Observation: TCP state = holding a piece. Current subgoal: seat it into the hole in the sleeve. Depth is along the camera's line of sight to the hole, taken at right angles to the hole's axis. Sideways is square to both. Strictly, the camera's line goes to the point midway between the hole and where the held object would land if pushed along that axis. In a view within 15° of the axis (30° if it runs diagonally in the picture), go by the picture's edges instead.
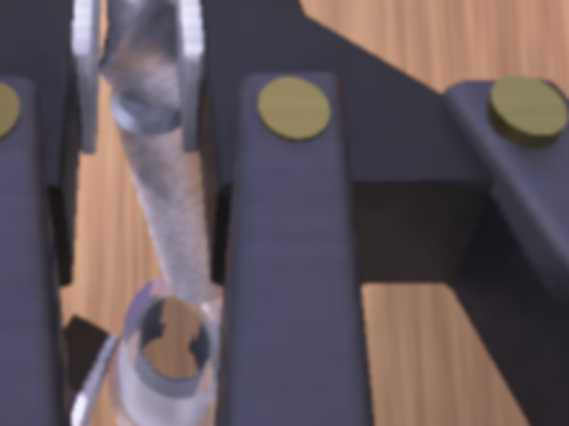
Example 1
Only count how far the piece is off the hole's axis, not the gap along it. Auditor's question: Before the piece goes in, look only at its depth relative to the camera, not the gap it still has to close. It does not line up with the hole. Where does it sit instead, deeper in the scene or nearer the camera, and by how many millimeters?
Deeper in the scene, 4 mm

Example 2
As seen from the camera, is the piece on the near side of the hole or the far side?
far

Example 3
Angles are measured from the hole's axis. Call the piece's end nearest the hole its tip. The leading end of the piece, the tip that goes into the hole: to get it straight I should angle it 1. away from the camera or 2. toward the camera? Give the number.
1

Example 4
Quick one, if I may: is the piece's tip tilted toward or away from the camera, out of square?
Toward

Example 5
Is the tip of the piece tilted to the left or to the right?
The tip is tilted to the right.
